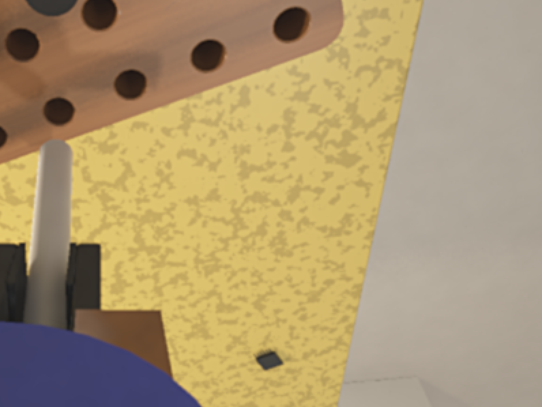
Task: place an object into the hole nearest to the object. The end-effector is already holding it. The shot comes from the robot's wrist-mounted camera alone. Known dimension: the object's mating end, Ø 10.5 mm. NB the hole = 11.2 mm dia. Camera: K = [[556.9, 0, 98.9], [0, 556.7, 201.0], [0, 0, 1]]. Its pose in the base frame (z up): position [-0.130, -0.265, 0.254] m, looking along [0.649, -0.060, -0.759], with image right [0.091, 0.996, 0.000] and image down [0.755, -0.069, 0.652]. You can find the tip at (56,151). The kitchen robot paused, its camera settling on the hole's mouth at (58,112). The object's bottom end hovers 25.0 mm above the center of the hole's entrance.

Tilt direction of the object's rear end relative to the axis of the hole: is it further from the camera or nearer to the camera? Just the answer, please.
further
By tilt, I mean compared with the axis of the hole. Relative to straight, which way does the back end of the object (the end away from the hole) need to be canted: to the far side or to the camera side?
Camera side
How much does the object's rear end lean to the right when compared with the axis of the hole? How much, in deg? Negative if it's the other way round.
+1
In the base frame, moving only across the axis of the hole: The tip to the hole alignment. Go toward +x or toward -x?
+x
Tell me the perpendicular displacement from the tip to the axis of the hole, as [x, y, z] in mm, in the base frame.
[0.9, -0.6, 0.0]
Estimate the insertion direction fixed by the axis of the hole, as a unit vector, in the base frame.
[0.00, 0.00, -1.00]
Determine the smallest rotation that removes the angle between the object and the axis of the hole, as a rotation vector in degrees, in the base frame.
[1, -2, 0]
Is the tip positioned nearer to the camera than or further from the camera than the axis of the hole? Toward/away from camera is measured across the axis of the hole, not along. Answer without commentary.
nearer
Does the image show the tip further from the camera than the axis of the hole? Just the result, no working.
no
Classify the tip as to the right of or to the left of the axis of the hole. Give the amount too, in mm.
0.4 mm right
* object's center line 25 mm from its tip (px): (53,204)
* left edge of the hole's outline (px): (43,110)
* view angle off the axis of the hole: 32°
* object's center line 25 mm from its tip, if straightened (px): (51,202)
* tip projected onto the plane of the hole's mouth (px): (60,109)
